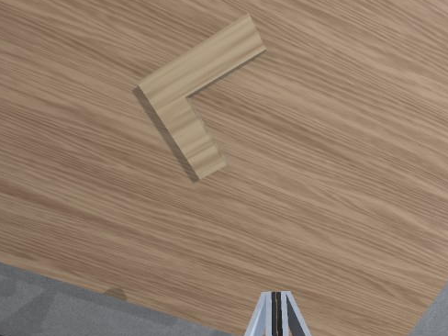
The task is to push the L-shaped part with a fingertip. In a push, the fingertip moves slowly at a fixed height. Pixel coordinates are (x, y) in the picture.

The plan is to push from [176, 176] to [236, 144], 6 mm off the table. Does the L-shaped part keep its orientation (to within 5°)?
No
